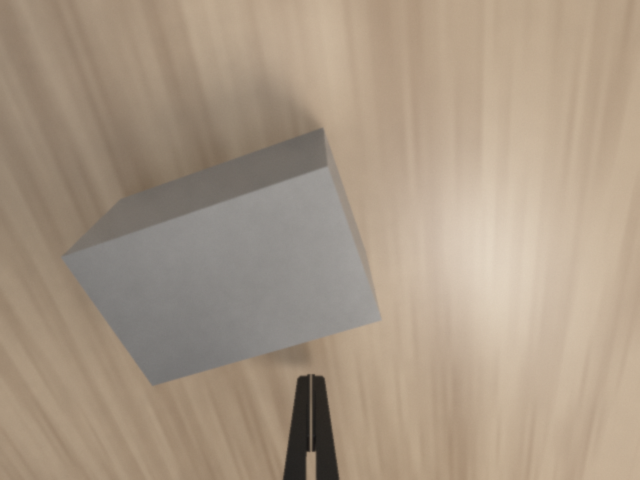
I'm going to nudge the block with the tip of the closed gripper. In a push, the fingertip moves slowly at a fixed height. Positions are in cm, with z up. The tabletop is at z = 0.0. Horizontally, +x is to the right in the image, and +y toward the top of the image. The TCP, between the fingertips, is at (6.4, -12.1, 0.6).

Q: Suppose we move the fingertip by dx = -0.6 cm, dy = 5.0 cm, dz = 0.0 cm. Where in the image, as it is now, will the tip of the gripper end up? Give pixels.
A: (279, 204)

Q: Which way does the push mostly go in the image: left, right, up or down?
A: up

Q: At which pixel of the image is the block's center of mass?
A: (239, 254)

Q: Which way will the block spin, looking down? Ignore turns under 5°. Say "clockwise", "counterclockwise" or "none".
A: counterclockwise

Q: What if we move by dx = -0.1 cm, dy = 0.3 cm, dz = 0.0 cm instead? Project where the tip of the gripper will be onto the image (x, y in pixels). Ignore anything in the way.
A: (306, 374)

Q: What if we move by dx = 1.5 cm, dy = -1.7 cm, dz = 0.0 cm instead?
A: (364, 427)
